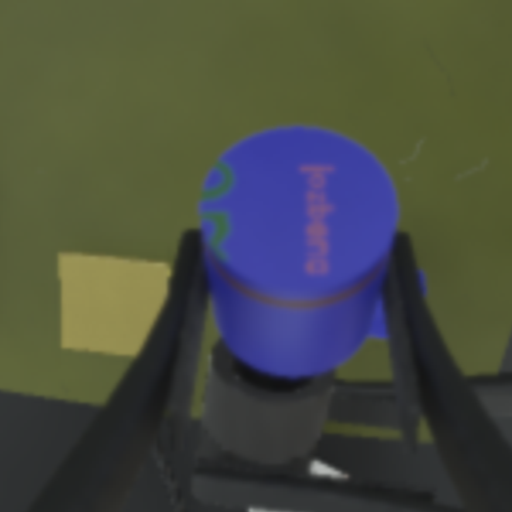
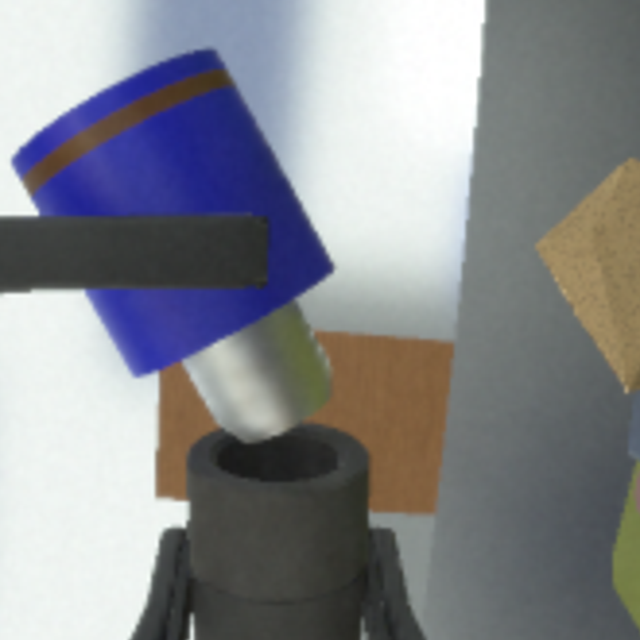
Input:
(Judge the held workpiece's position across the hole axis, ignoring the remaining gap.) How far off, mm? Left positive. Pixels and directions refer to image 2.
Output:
-0.9 mm
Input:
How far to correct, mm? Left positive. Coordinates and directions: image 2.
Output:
0.9 mm
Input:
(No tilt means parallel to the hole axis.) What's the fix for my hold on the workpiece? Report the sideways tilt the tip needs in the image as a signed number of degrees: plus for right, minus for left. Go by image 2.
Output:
-28.4°
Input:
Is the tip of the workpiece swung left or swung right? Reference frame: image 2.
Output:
It's swung right.
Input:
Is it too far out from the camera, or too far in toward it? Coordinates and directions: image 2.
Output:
Too far in toward the camera, 2.0 mm.
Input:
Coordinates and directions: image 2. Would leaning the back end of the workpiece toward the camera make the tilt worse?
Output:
No
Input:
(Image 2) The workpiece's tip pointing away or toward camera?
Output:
toward
